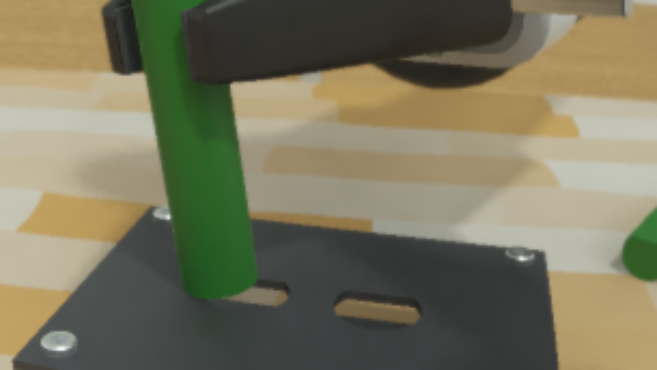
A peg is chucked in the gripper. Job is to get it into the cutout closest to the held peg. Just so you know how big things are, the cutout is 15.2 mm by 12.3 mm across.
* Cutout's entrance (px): (245, 290)
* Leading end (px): (220, 279)
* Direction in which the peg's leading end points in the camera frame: [0.16, 0.94, 0.31]
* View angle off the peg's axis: 62 degrees
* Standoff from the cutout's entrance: 1.2 mm
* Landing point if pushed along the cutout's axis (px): (220, 285)
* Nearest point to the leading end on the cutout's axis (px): (246, 284)
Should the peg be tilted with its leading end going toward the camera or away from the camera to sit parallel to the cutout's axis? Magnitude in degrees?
1 degree toward
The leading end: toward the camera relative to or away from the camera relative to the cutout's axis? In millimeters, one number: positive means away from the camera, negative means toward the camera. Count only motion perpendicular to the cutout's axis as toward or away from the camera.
+1.3
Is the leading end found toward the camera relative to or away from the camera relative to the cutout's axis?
Away
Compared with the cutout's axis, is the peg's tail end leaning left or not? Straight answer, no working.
Yes
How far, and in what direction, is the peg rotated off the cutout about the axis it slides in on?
26 degrees clockwise
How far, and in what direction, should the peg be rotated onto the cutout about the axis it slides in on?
26 degrees counterclockwise
